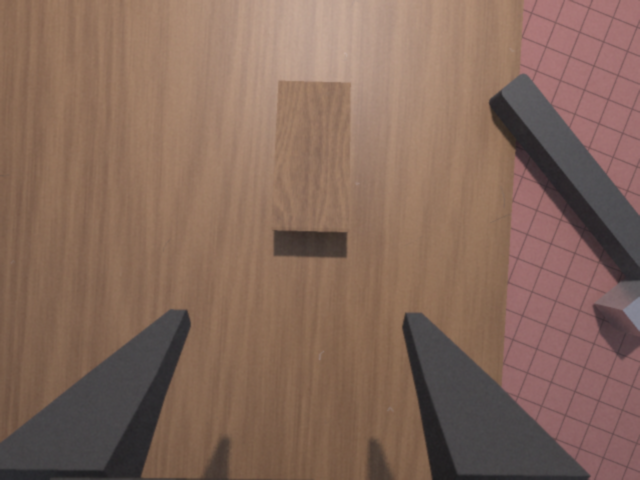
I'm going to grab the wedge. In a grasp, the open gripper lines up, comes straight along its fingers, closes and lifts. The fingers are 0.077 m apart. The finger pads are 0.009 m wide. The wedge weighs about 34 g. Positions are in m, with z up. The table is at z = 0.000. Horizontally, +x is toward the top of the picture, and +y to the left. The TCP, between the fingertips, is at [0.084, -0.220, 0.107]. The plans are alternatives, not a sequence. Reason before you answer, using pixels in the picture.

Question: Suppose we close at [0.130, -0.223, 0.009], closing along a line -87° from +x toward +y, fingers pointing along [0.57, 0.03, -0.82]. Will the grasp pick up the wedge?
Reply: Open fingertips: [249, 212] and [370, 206]
Their height above the table: 0.009 m
Way in: clear.
The fingers overlap it by 0.017 m from their tips.
Width at the pads: 0.048 m
Once gripped, the pads press on it head-on.
Weight: about 34 g
Center of mass: [312, 174]
The pads can hold that.
Answer: Yes

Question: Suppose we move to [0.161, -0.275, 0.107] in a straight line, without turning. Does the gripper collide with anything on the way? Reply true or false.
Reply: Path of the gripper's tip: [296, 317] to [450, 101]
Height above the table: 0.107 m to 0.107 m
Nothing is in the way.
Answer: false

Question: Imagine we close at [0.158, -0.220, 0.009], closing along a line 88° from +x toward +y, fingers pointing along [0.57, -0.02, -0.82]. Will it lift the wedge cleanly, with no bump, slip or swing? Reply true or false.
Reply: Open fingertips: [246, 163] and [367, 167]
Their height above the table: 0.009 m
Way in: clear.
The fingers overlap it by 0.010 m from their tips.
Width at the pads: 0.047 m
Once gripped, the pads press on it head-on.
Weight: about 34 g
Center of mass: [312, 174]
The pads can hold that.
Answer: true

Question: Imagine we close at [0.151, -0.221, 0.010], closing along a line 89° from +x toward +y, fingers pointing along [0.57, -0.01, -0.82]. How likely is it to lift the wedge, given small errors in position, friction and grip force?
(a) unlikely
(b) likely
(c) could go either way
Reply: Open fingertips: [246, 175] and [368, 177]
Their height above the table: 0.010 m
Way in: clear.
The fingers overlap it by 0.011 m from their tips.
Width at the pads: 0.046 m
Once gripped, the pads press on it head-on.
Weight: about 34 g
Center of mass: [312, 174]
The pads can hold that.
Answer: b

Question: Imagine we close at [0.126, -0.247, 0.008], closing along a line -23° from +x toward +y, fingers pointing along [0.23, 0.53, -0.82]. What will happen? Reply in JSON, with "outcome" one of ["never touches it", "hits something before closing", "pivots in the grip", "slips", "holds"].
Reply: Open fingertips: [324, 270] and [371, 160]
Their height above the table: 0.008 m
Way in: clear.
The fingers overlap it by 0.012 m from their tips.
They meet a corner or a slope.
That's too steep for friction to hold.
Answer: {"outcome": "slips"}

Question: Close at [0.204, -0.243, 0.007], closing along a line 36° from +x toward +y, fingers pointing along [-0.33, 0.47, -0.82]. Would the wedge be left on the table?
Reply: Open fingertips: [307, 45] and [377, 143]
Their height above the table: 0.007 m
Way in: clear.
The fingers overlap it by 0.001 m from their tips.
They only catch its edge, so the first finger pushes it aside.
Answer: Yes

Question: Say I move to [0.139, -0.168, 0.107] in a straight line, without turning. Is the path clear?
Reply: Path of the gripper's tip: [296, 317] to [149, 162]
Height above the table: 0.107 m to 0.107 m
Nothing is in the way.
Answer: Yes

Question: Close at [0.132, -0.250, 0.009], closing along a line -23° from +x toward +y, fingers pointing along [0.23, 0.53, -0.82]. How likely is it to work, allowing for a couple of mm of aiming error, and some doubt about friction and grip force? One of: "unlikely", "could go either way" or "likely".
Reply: Open fingertips: [330, 261] and [378, 150]
Their height above the table: 0.009 m
Way in: clear.
The fingers overlap it by 0.011 m from their tips.
They only catch its edge, so the first finger pushes it aside.
Answer: unlikely
